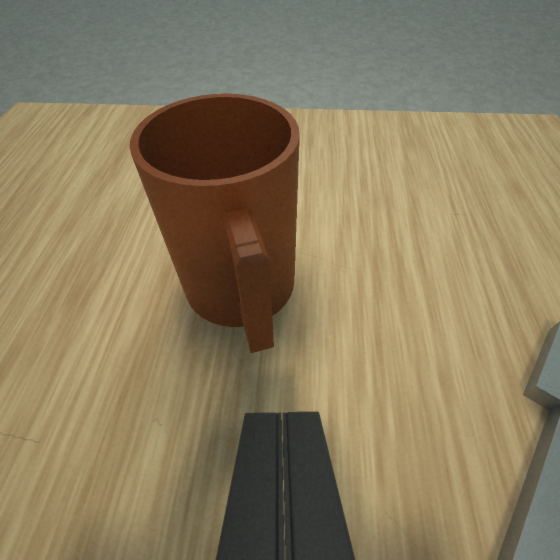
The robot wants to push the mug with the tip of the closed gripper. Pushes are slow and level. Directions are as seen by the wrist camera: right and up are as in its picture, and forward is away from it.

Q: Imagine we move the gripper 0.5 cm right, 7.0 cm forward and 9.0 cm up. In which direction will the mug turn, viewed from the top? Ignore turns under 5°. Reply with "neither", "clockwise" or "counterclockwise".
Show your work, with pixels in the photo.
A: The push goes from (282, 430) to (291, 190).
In the photo, it goes mostly up.
The center of mass is at (233, 237). Projected to the push's height, it's at (228, 201).
The push's line passes right of the center of mass.
Pushing up, right of the center of mass, turns it counterclockwise.
Answer: counterclockwise
